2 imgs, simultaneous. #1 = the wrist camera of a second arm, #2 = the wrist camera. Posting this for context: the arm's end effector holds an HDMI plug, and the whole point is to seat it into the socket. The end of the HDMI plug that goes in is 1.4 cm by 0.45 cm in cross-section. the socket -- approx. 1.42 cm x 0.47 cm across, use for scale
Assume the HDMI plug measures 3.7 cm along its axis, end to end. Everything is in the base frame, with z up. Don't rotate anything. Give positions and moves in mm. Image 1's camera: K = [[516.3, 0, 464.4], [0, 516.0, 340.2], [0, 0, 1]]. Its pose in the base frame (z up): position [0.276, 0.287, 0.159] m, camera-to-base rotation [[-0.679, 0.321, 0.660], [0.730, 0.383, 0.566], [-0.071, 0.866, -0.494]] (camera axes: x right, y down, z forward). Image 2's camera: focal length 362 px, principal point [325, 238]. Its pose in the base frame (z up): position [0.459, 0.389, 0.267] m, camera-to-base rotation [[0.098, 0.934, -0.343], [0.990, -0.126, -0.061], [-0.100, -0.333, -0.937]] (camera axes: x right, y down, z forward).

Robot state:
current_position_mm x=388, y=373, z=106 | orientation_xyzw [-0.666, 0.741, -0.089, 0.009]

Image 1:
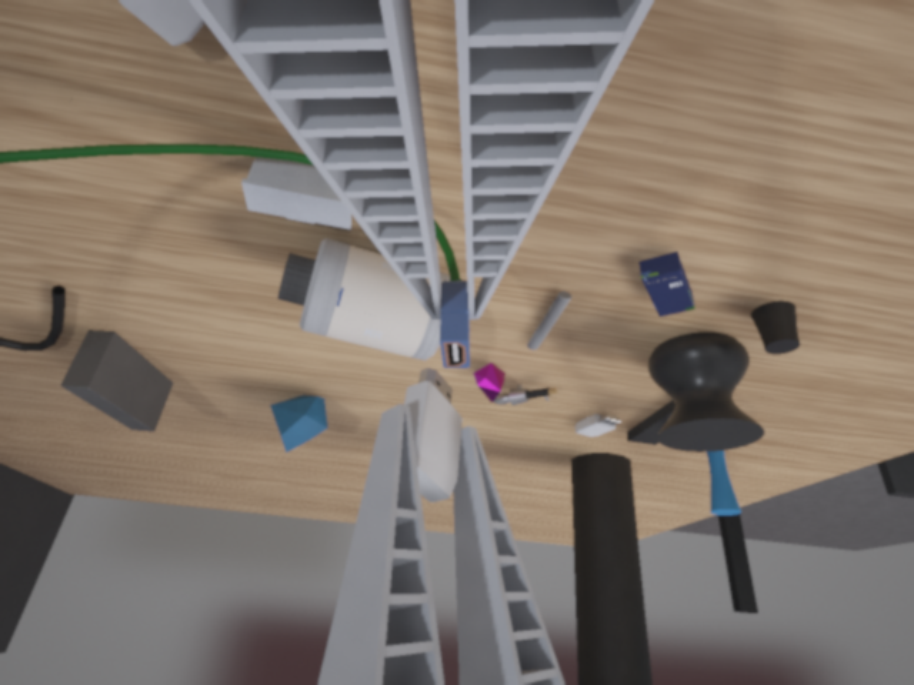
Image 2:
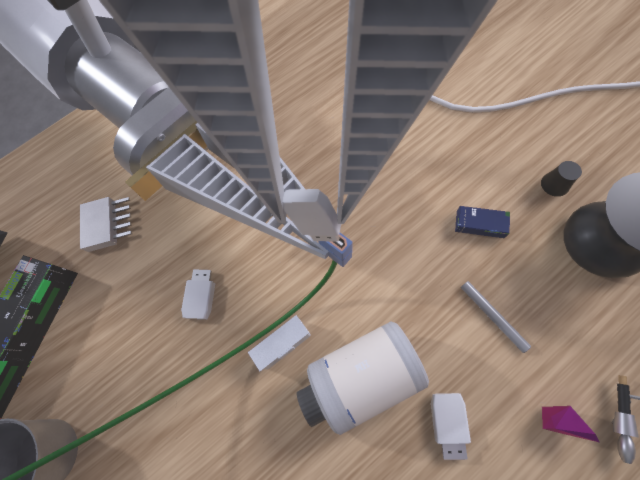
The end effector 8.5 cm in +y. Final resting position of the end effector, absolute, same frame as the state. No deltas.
x=388, y=458, z=106
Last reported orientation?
[-0.666, 0.741, -0.089, 0.009]
